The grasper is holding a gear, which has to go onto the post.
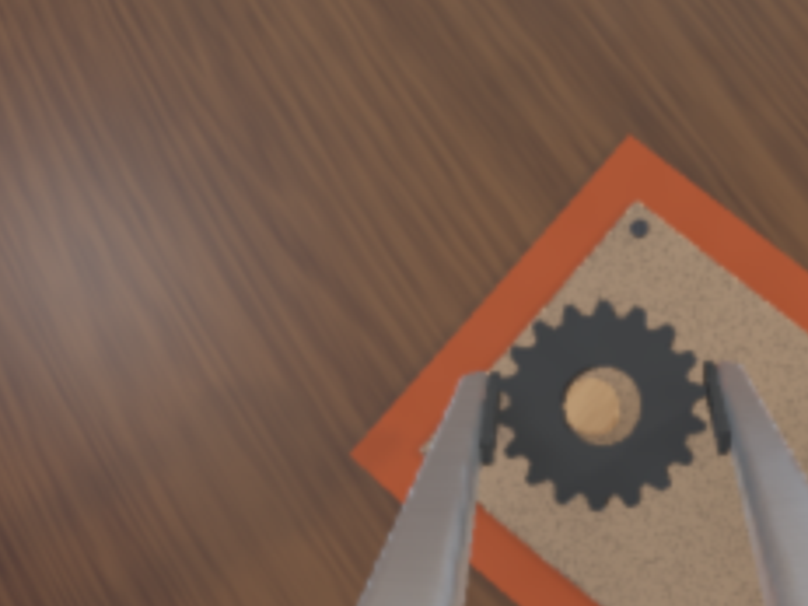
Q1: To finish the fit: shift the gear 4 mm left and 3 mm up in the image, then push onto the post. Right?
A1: Not yet. Tilt the gear's top 4 degrees right and 3 degrees up in the image, pivoting on its bottom. Then make that move, and guide it straight on.

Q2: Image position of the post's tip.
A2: (590,405)

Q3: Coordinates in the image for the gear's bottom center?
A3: (604,406)

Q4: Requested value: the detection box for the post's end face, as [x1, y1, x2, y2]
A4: [563, 378, 618, 432]

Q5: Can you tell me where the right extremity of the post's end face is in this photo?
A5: (618,405)

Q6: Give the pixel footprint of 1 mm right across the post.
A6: 4.5

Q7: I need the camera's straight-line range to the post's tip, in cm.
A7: 23.5 cm

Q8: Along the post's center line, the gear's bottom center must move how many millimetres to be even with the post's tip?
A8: Unclear when looking along the axis: roughly 24 to 49 mm. A side view would settle it.

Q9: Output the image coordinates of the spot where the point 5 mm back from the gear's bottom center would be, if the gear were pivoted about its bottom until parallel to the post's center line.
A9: (603,404)

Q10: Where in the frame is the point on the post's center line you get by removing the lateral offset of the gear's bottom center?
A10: (581,390)

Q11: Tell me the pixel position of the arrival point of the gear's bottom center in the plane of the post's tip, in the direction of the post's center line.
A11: (609,419)
